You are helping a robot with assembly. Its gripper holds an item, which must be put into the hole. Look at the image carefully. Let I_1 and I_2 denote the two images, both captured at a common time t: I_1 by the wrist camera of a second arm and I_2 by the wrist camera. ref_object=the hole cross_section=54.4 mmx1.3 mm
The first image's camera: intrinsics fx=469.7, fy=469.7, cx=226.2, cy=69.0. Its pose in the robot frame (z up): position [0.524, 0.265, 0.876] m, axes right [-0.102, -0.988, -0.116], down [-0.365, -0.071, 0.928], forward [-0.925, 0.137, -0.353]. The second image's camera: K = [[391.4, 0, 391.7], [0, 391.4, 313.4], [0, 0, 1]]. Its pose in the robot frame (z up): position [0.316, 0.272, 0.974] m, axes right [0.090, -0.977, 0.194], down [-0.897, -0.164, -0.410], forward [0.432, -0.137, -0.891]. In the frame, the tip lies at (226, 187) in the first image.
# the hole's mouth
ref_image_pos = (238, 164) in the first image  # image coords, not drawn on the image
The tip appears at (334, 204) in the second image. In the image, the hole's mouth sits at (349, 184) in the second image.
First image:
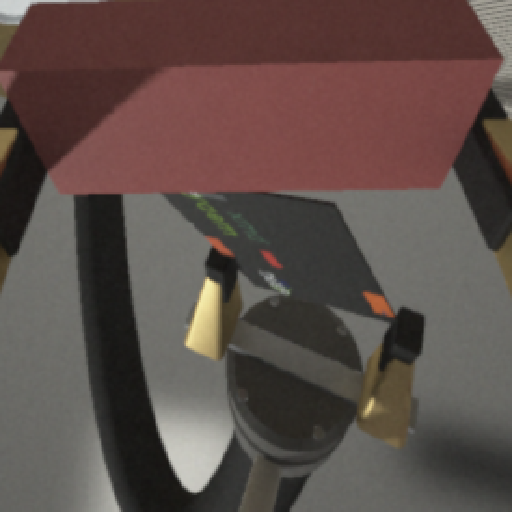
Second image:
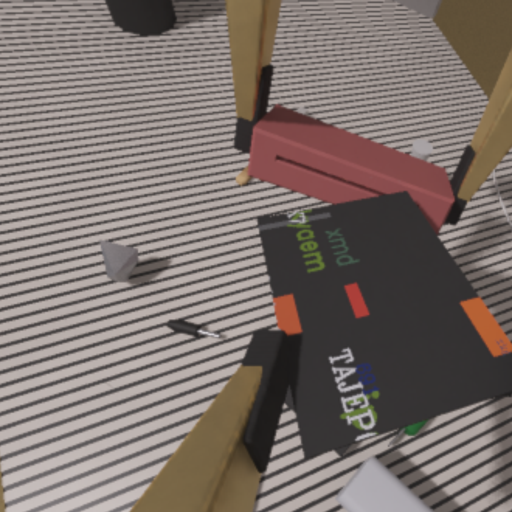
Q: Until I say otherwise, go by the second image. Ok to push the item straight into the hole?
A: No. Tilt the item's tail end 21 deg left and 3 deg towards the camera, pivoting on its tip. Turn it 22 deg clockwise, as seen from its tail end. Move the item 3.4 mm right and 3.1 mm towards the camera. Then guide it straight in.
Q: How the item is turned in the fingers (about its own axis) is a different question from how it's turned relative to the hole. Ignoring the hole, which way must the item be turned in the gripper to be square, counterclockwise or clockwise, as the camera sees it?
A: It must be turned counterclockwise in the gripper.
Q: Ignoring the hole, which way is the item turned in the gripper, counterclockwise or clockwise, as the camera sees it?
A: It's turned clockwise in the gripper.
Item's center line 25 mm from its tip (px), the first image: (262, 231)
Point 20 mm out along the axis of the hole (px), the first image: (240, 211)
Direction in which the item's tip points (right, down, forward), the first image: [-0.40, -0.65, -0.65]
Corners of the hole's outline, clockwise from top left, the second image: (280, 157), (414, 205), (413, 208), (279, 161)
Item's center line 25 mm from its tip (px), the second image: (353, 247)
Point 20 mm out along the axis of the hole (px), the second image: (344, 206)
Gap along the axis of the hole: 14.1 mm
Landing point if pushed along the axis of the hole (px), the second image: (339, 189)
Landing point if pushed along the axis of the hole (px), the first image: (223, 152)
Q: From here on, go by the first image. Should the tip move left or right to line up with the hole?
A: Right
